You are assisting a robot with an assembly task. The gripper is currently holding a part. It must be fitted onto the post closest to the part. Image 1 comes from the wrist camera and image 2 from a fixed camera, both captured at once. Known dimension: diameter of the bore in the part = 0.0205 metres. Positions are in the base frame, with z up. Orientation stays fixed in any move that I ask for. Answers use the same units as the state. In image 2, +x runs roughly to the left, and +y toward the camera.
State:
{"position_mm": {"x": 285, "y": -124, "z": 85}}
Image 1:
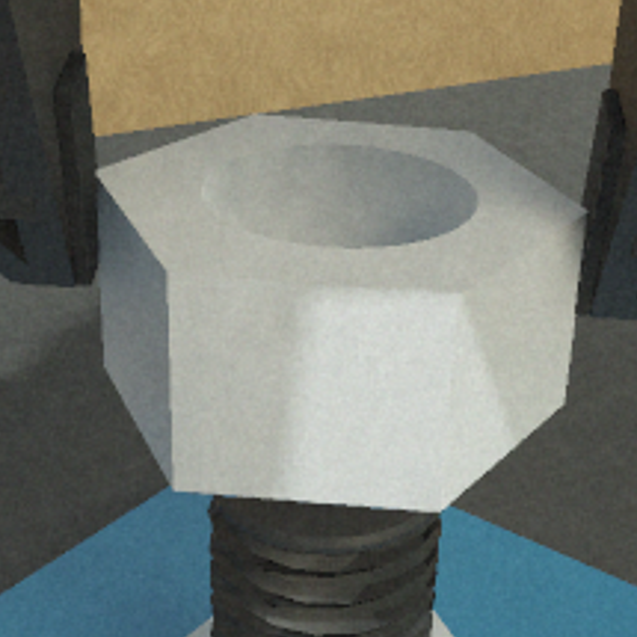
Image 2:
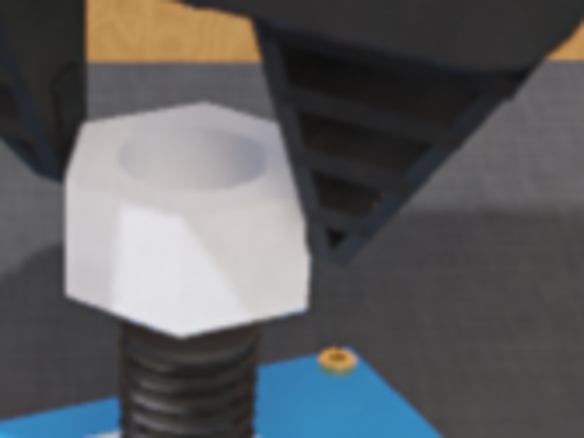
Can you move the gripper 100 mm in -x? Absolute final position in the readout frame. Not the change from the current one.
{"x": 185, "y": -124, "z": 85}
